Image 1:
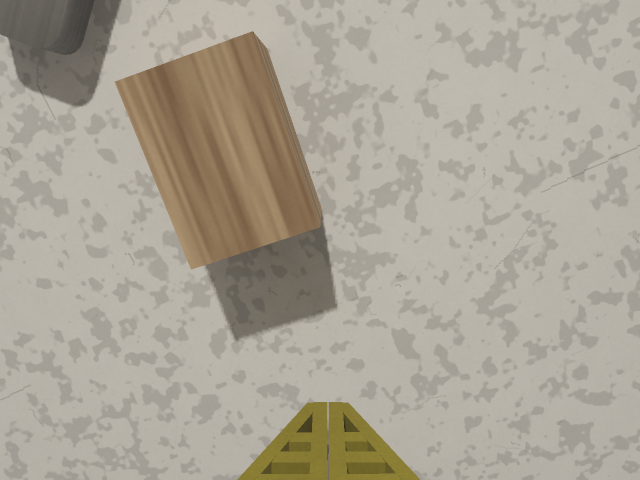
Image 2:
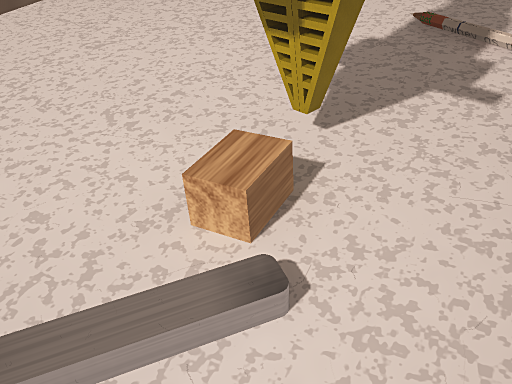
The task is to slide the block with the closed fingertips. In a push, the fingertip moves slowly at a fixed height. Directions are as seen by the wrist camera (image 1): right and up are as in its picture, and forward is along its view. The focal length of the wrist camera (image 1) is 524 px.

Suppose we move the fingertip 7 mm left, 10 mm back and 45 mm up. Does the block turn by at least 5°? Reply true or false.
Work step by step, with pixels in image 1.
The push goes from [328, 420] to [295, 210].
In image 1, it goes mostly up.
The center of mass is at [231, 152].
The push's line passes right of the center of mass.
Pushing up, right of the center of mass, turns it counterclockwise.
Answer: true
